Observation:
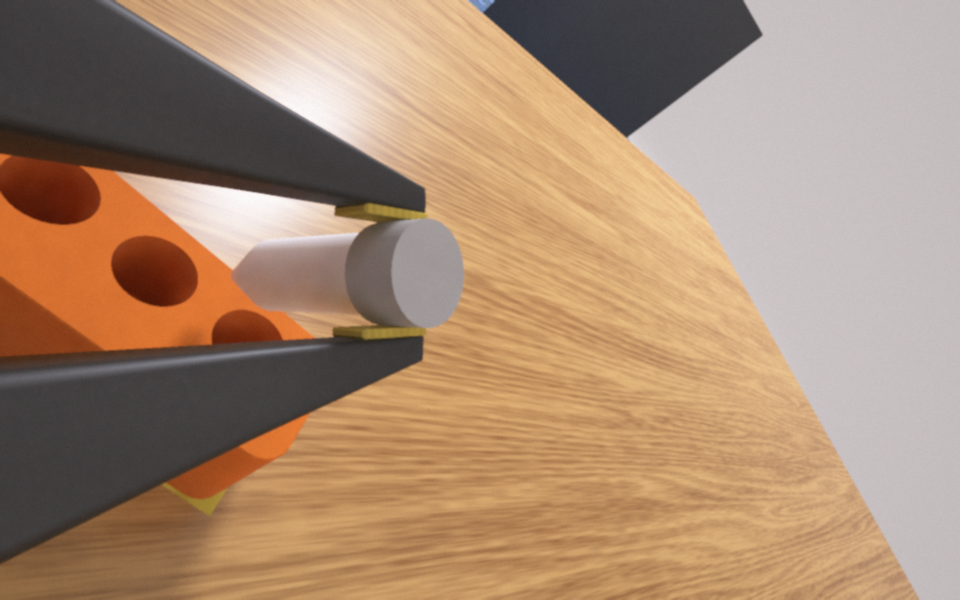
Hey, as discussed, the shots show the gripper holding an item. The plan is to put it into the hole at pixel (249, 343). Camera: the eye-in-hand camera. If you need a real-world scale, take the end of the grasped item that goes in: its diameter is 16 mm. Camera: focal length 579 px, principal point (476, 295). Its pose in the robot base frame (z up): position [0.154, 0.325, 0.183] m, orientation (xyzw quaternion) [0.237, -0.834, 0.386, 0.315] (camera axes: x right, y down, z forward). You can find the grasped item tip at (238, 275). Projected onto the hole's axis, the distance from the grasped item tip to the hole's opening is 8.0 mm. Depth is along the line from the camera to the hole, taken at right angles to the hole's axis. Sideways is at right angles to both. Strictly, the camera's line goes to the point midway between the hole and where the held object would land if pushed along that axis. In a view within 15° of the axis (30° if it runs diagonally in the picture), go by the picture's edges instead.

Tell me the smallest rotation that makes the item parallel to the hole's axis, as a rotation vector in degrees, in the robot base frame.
[18, 21, -2]

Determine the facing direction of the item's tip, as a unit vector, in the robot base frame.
[0.36, -0.36, -0.86]

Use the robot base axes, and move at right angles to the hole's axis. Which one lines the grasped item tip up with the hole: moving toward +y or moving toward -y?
+y

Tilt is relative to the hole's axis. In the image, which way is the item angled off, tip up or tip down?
Tip up
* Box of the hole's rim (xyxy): [211, 309, 284, 379]
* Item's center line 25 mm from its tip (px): (304, 274)
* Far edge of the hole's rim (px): (271, 321)
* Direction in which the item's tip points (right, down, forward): [-0.80, -0.01, 0.60]
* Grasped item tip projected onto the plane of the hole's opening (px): (223, 291)
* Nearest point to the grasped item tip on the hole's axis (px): (265, 329)
